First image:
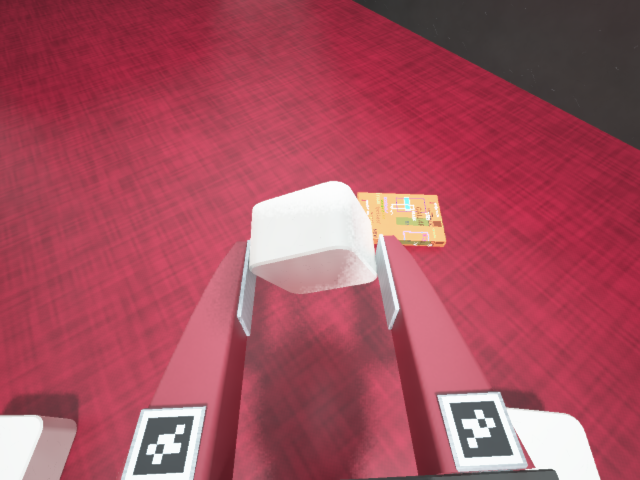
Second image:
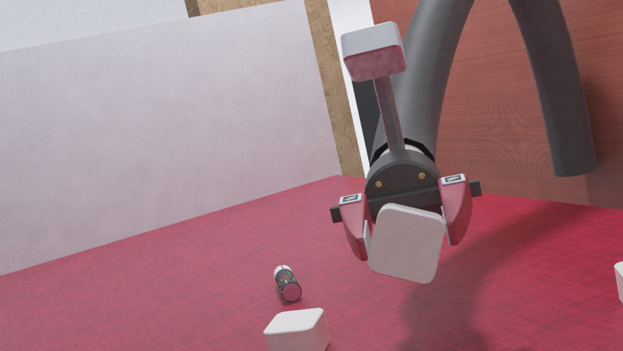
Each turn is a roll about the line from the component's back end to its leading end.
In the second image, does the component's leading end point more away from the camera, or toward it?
toward
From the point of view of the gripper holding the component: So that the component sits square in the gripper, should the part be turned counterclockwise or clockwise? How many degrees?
clockwise, 23.7°
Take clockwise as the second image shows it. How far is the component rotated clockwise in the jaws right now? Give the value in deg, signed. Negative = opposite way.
23.7
